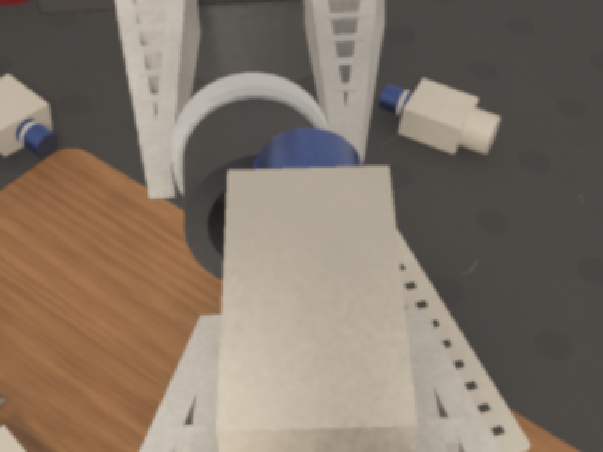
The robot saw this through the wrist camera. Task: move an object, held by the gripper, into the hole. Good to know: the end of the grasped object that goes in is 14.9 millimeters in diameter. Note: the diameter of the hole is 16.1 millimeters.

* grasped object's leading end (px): (307, 167)
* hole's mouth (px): (263, 224)
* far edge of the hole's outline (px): (272, 269)
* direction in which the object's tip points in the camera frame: [-0.02, -0.77, 0.64]
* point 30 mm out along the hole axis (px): (283, 359)
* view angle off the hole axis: 33°
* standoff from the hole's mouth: 2 mm
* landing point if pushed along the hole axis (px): (306, 160)
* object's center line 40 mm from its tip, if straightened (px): (353, 354)
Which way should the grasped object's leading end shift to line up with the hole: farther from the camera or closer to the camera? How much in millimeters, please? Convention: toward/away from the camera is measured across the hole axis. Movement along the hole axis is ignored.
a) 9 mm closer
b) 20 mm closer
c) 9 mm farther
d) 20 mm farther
c
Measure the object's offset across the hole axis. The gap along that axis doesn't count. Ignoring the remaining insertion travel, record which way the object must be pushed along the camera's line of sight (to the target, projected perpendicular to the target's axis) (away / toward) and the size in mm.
Away, 9 mm
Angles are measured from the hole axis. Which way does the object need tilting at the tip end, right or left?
Left
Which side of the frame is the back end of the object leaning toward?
Left
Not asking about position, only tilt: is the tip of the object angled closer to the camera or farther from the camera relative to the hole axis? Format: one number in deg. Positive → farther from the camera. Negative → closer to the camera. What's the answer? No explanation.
-13
